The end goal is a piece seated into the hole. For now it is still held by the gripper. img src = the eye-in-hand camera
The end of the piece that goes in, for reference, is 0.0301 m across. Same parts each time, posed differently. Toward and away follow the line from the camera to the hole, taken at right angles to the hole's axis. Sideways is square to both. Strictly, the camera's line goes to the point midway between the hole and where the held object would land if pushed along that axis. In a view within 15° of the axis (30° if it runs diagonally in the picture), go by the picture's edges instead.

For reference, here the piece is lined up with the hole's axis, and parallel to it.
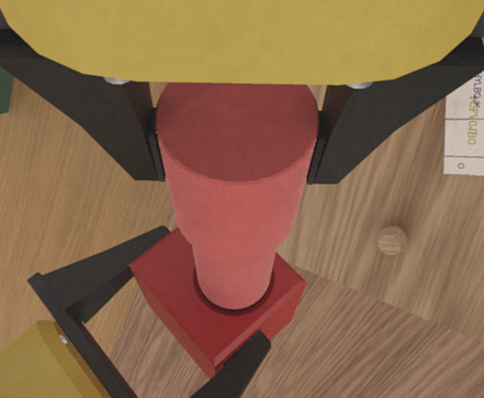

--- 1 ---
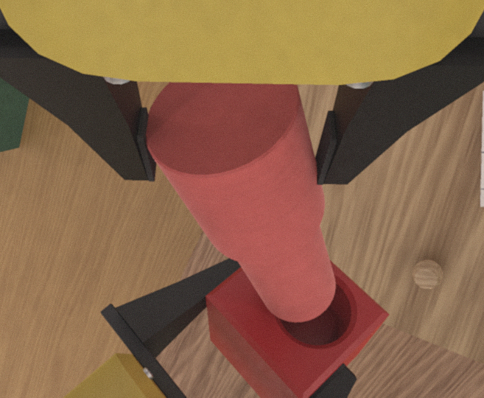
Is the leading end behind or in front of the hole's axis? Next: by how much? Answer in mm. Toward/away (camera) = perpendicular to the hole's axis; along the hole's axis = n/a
Behind, 2.6 mm
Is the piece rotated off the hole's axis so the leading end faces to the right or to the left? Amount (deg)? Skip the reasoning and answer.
Right, 15°
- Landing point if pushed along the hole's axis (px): (296, 293)

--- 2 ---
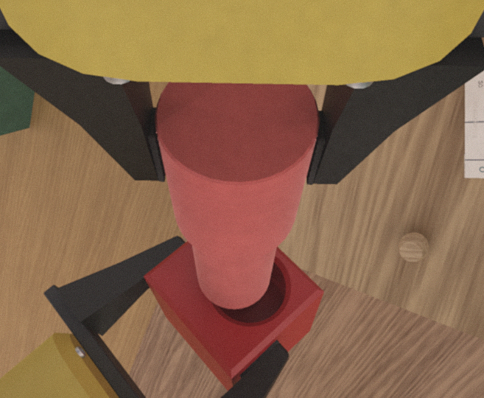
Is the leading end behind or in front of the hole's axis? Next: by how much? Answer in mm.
Behind, 4.8 mm
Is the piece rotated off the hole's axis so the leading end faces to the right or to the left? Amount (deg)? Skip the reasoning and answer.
Left, 2°
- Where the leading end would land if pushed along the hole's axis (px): (233, 275)

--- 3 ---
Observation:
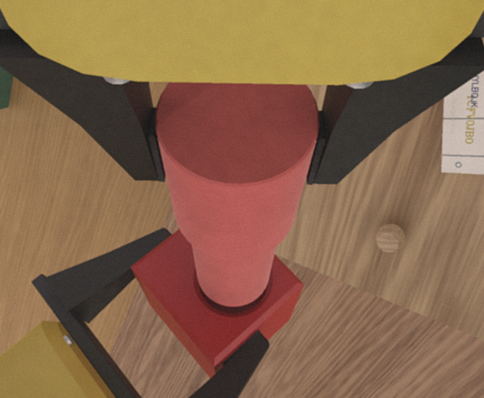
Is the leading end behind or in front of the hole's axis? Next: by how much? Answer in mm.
0.0 mm
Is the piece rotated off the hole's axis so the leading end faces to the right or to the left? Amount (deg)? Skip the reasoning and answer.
0°
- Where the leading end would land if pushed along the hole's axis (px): (233, 277)

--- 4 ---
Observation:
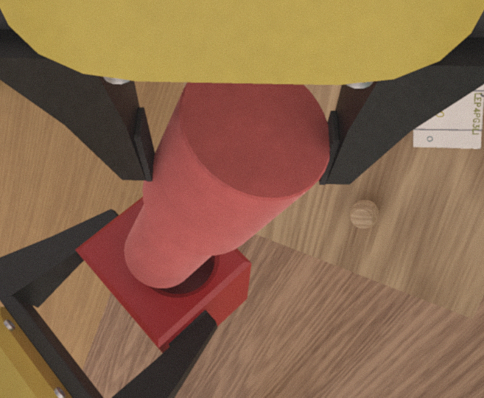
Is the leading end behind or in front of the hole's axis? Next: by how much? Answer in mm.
Behind, 2.8 mm
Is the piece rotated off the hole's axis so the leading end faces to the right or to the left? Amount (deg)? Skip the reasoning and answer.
Left, 17°
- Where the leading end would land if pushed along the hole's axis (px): (161, 256)

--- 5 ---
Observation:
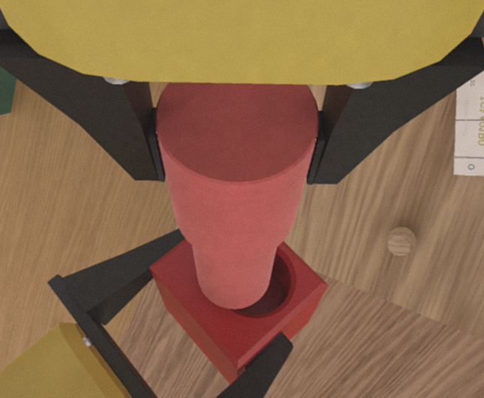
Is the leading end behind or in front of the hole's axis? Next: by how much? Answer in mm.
Behind, 0.1 mm
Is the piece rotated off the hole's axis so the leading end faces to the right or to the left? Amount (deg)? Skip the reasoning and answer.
0°
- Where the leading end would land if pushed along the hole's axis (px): (233, 275)
